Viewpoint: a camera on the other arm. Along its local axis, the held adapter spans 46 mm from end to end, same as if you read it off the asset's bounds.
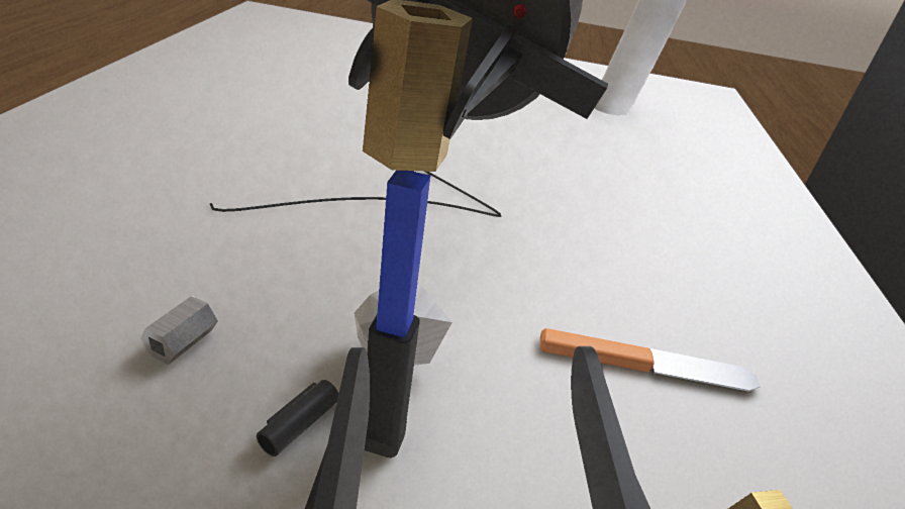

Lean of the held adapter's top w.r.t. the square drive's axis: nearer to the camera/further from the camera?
Further
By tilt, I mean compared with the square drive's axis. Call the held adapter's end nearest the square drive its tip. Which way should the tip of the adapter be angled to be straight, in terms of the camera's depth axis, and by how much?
Away from the camera, 2°
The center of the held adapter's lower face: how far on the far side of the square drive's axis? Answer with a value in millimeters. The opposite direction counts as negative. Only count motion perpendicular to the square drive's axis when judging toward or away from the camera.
-0.7
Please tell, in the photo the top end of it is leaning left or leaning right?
right
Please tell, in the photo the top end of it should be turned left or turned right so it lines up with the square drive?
left
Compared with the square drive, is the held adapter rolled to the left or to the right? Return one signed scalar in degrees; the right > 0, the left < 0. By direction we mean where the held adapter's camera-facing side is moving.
30
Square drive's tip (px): [409, 179]
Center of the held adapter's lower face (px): [405, 153]
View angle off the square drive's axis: 62°
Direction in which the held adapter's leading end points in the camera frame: [-0.17, 0.82, 0.55]
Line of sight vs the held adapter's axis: 66°
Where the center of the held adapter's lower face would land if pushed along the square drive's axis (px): [403, 179]
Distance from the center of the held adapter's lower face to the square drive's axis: 2.2 mm
